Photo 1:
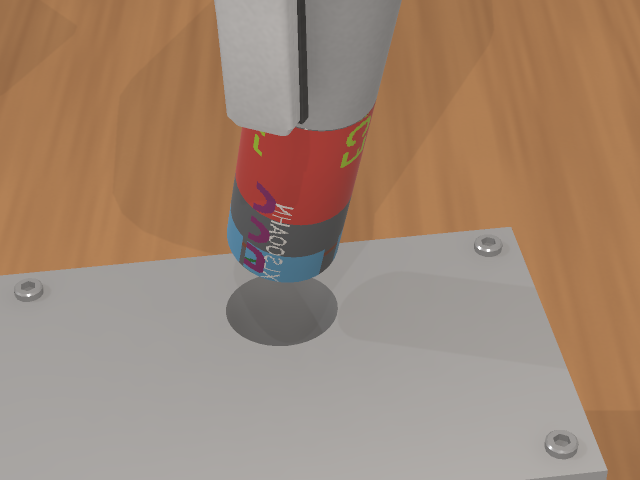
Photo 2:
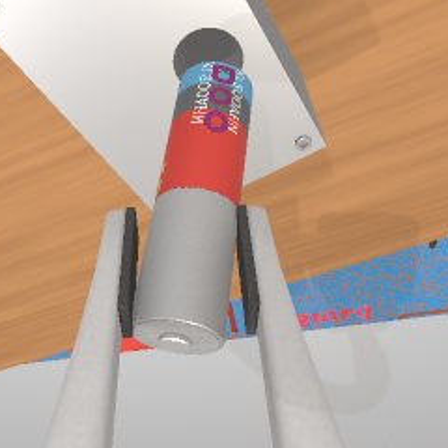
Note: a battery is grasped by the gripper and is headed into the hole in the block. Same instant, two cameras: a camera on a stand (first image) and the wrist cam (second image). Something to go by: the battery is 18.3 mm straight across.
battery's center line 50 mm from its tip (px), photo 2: [187, 267]
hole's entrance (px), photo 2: [208, 61]
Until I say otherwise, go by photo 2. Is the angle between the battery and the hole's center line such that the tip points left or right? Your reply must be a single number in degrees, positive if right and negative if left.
11
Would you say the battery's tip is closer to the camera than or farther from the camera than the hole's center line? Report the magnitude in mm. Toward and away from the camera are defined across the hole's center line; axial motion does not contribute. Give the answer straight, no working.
farther, 0.2 mm
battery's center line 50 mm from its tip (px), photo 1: [327, 14]
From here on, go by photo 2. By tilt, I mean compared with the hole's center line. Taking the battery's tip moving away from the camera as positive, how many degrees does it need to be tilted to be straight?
13°
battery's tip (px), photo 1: [282, 237]
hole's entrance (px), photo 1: [281, 308]
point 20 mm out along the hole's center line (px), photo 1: [277, 213]
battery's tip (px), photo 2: [216, 89]
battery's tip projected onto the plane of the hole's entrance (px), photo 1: [285, 303]
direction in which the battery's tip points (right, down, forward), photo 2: [0.14, -0.84, 0.52]
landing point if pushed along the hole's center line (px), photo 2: [213, 61]
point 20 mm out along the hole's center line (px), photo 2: [212, 101]
